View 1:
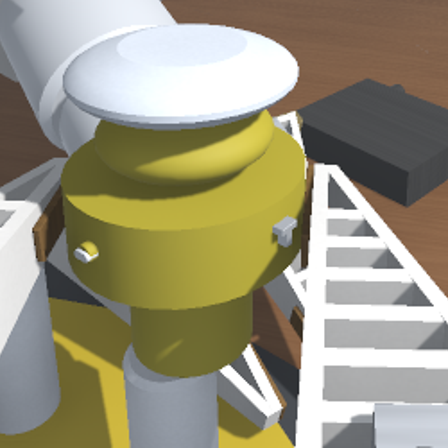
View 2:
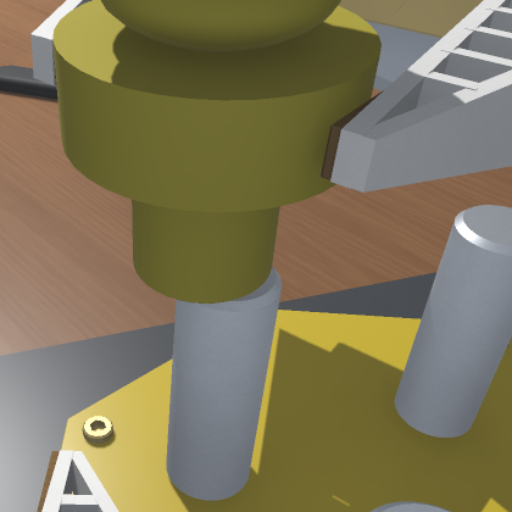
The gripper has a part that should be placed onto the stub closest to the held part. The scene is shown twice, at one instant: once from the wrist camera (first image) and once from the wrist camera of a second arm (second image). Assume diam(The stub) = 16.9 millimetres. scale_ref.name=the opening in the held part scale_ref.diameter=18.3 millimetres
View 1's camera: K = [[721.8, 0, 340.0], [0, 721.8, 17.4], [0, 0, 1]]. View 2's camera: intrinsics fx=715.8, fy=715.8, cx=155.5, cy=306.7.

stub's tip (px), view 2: (230, 273)
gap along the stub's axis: 2.0 mm
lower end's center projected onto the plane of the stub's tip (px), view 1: (193, 341)
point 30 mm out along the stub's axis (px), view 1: (161, 214)
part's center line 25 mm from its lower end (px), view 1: (189, 218)
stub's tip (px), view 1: (169, 350)
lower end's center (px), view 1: (193, 333)
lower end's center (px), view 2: (202, 260)
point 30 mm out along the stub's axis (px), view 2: (251, 93)
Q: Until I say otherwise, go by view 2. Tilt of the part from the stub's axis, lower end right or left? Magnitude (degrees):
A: 1° right
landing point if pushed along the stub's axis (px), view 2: (201, 270)
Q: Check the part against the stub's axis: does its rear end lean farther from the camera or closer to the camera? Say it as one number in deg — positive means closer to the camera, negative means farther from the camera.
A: 2
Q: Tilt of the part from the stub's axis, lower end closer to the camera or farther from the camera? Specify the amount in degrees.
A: 2° farther
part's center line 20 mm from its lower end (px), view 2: (208, 147)
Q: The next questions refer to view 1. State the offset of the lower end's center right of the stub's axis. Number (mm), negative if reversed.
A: 4.5
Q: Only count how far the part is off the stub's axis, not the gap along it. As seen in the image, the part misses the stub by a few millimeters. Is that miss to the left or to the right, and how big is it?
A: To the right, 4.5 mm
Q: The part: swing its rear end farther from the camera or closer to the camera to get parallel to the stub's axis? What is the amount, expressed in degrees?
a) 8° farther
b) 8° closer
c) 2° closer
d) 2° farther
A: c
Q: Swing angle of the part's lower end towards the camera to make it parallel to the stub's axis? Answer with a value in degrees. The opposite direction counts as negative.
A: -2
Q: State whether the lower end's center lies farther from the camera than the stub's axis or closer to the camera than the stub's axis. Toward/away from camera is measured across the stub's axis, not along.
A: farther
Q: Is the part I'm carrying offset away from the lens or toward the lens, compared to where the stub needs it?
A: It's offset away from the lens.
